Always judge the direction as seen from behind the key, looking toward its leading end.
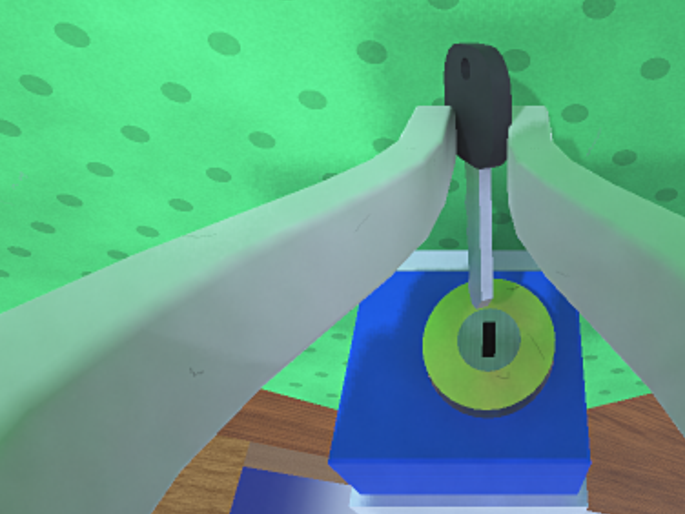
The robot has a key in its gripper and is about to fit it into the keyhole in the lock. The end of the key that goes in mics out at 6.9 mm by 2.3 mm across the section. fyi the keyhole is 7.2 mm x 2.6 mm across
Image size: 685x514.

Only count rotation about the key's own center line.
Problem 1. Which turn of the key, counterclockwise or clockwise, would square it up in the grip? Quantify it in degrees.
clockwise, 28 deg
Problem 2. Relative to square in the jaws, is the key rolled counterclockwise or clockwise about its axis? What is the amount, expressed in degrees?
counterclockwise, 28 deg
